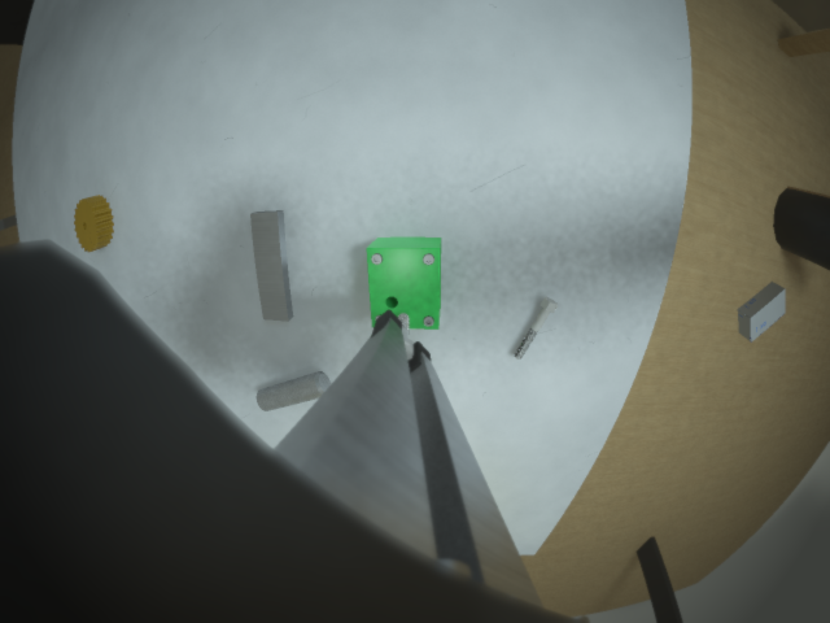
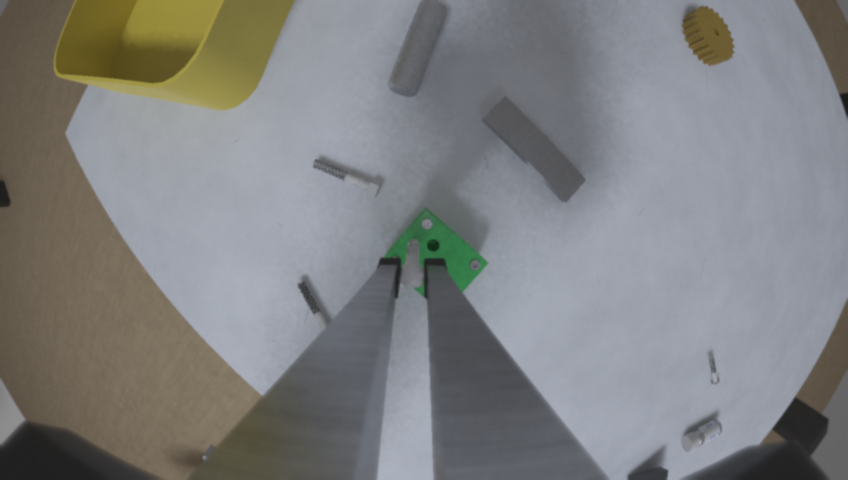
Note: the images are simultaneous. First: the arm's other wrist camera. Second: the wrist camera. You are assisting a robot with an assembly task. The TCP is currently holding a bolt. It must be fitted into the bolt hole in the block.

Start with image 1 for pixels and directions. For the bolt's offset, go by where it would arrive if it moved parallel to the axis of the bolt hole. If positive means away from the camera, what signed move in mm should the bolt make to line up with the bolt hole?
-6 mm

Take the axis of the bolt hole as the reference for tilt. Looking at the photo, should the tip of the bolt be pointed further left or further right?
It should be pointed further right.

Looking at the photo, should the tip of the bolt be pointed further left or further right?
It should be pointed further right.

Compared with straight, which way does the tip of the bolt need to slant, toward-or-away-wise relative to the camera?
Toward the camera

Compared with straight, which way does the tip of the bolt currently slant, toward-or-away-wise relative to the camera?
Away from the camera

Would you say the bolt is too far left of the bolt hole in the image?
No
